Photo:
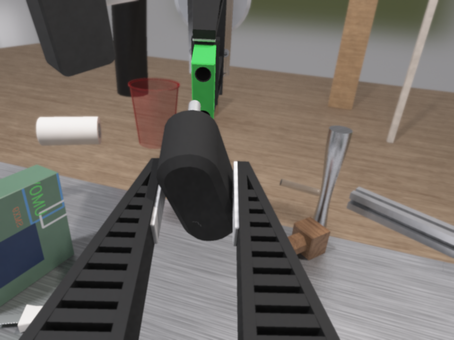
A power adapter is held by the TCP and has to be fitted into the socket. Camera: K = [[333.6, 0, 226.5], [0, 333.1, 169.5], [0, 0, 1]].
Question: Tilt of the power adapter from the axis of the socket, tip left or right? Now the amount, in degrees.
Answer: 2 degrees left
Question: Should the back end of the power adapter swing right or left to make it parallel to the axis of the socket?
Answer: Left
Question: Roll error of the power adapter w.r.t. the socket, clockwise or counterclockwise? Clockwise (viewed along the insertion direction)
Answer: Counterclockwise
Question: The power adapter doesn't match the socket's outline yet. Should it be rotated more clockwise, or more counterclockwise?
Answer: It should be rotated more clockwise.
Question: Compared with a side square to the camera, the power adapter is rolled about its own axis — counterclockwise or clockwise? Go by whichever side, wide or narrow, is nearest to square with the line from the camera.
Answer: Counterclockwise
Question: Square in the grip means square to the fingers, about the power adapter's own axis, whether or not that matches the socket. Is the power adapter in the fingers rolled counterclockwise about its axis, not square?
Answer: Yes
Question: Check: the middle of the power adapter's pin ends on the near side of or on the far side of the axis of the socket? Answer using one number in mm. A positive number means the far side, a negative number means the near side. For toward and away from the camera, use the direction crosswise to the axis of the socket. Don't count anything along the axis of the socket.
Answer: 6.1
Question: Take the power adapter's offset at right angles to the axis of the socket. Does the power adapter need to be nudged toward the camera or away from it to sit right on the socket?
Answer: Toward it
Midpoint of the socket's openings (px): [203, 96]
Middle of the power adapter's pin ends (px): [202, 125]
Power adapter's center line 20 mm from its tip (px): [201, 158]
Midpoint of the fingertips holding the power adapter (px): [200, 169]
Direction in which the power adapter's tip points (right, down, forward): [-0.04, -0.68, 0.73]
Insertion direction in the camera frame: [0.00, -0.68, 0.74]
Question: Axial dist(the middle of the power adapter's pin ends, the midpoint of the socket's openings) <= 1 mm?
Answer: No
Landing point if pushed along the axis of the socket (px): [203, 109]
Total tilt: 2 degrees
